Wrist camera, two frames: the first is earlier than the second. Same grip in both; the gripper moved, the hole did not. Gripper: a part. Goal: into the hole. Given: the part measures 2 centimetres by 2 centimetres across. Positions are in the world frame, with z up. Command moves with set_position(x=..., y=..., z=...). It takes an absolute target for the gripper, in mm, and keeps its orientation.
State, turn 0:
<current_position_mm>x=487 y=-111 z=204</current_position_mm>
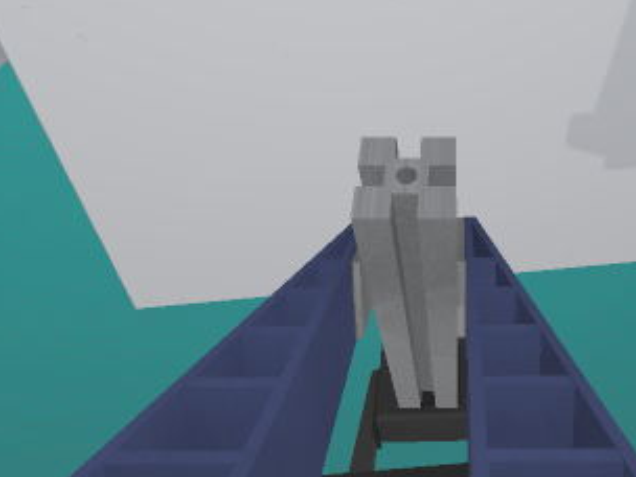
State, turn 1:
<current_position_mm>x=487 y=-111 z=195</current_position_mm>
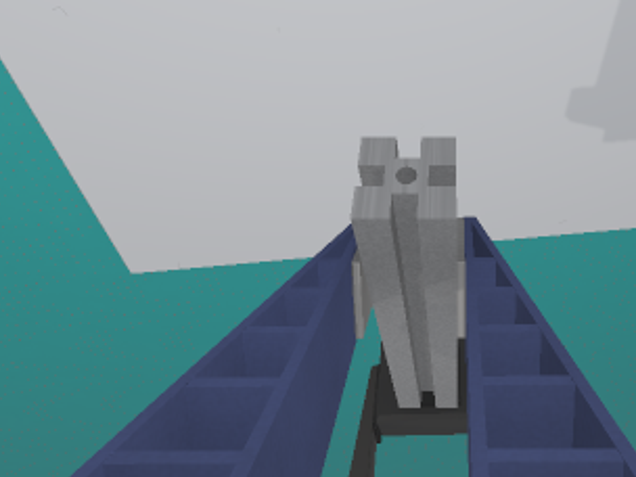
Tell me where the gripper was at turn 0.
x=487 y=-111 z=204
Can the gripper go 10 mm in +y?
set_position(x=487, y=-101, z=195)
